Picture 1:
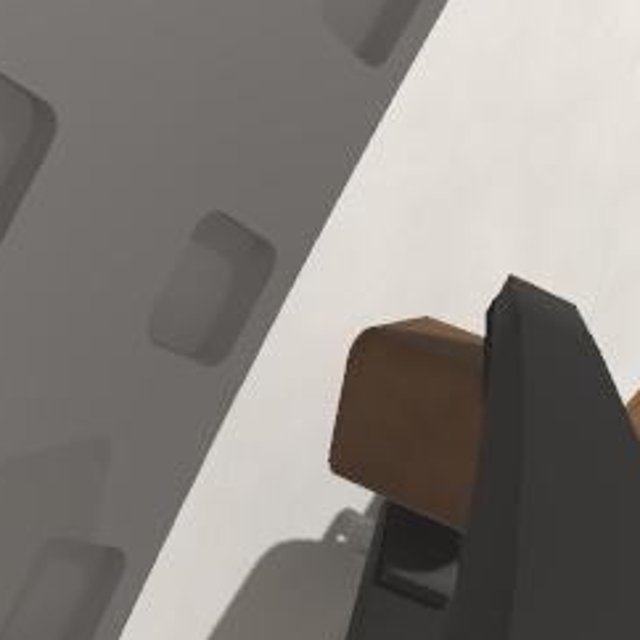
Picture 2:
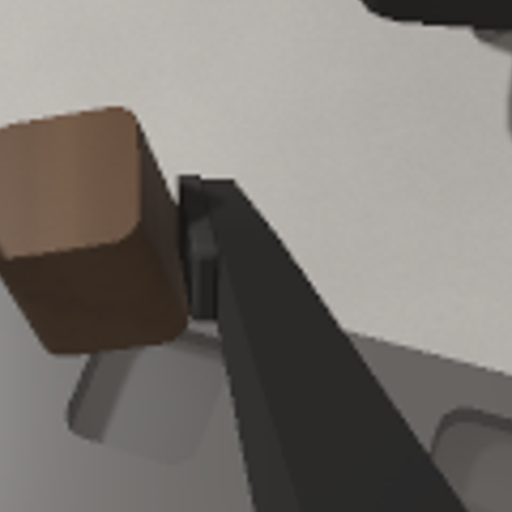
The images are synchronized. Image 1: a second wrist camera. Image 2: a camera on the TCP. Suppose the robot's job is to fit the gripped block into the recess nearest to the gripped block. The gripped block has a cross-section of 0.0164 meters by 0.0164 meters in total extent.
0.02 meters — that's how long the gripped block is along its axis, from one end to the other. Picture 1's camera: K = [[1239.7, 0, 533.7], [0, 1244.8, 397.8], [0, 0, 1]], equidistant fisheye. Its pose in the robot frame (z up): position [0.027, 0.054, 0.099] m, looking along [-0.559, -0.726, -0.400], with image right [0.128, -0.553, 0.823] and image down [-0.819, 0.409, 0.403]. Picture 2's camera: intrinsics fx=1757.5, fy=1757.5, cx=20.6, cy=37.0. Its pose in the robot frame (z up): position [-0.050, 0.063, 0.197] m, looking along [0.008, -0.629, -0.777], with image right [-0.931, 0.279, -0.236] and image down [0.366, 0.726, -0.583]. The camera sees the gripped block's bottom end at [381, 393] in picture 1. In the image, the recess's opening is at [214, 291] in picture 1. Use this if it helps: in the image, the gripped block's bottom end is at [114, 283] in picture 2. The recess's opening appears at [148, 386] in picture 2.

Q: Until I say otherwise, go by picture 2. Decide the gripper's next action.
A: Swing the gripped block's rear end 3 degrees right and 3 degrees toward the camera, pivoting on its leading end. Turn it 23 degrees clockwise, as seen from its rear end. Move the gripped block 1 mm left and 1 mm away from the camera. Then slide it straight in.
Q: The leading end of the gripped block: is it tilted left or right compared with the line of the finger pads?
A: Right
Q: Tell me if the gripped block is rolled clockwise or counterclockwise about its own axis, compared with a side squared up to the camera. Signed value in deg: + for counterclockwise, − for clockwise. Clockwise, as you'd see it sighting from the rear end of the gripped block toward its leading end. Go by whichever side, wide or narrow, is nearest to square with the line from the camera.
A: -23
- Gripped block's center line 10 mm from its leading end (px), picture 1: [460, 425]
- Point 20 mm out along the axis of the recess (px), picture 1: [339, 357]
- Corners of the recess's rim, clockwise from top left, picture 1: [207, 202], [283, 250], [220, 373], [138, 337]
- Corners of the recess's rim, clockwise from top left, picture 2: [109, 307], [238, 343], [190, 471], [57, 430]
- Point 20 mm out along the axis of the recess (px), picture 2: [115, 309]
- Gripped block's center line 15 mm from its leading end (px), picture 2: [74, 209]
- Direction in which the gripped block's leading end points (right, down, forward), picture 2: [0.30, 0.60, 0.74]
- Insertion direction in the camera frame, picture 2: [0.24, 0.58, 0.78]
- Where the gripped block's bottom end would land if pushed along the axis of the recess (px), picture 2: [158, 391]
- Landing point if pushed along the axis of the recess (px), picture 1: [207, 301]
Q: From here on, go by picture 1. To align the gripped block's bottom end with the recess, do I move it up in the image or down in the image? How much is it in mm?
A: Up, 1 mm
